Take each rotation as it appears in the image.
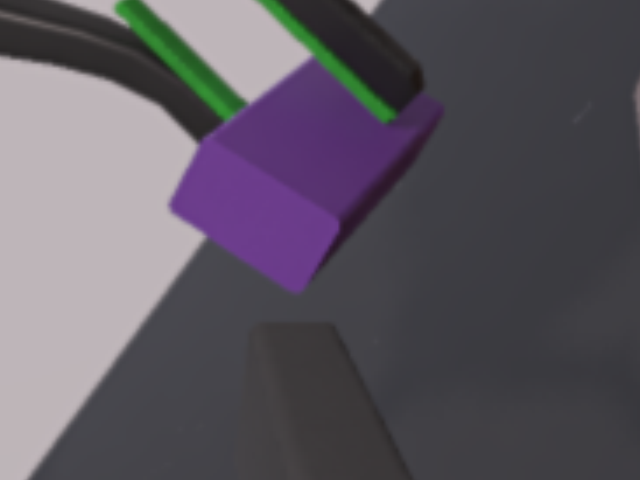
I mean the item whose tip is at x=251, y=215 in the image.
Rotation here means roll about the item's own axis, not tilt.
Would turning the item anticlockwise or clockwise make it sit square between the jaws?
Clockwise

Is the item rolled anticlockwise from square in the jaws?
Yes
